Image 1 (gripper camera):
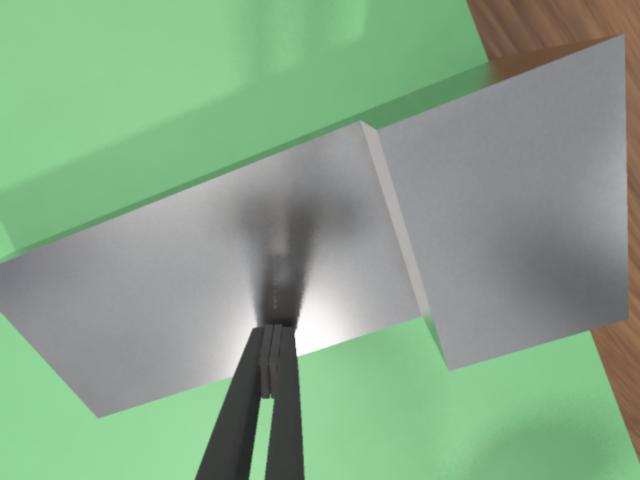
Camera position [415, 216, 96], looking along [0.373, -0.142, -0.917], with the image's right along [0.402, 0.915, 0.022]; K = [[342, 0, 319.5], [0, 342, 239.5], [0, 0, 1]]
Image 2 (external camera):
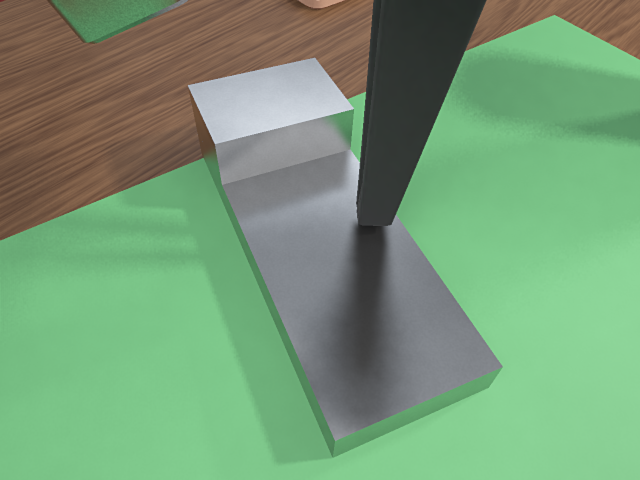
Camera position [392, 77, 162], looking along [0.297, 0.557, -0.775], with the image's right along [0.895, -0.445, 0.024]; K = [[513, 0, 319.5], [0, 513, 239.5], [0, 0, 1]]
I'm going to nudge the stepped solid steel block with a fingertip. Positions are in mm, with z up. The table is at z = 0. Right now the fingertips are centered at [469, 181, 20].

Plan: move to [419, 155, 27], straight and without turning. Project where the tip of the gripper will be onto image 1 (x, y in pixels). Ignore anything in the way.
[59, 234]

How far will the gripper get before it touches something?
All the way
